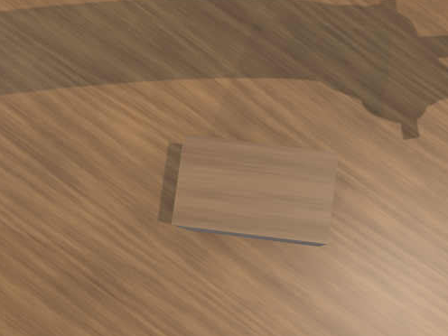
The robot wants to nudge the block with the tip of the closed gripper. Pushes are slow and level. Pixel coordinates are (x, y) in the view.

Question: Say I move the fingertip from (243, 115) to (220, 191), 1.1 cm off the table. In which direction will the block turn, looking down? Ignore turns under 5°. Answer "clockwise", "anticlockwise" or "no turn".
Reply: anticlockwise
